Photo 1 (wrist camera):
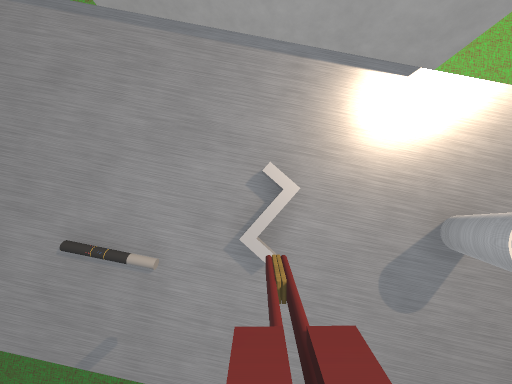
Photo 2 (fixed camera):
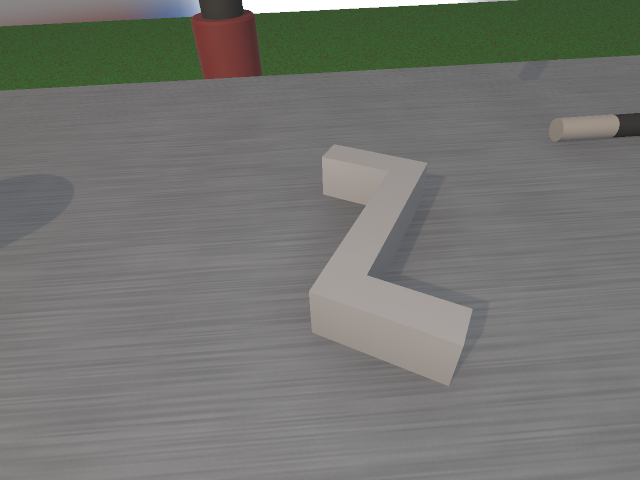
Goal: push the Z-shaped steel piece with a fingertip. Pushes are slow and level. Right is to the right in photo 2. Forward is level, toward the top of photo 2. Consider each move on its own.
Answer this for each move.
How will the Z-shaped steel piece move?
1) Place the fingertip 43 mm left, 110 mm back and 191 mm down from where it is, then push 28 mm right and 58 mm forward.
It slides along with almost no turn.
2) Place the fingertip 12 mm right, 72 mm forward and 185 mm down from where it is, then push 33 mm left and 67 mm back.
It slides, and turns counterclockwise by about 20° (seen from above).
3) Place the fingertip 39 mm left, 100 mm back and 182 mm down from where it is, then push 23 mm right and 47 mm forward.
It slides along with almost no turn.
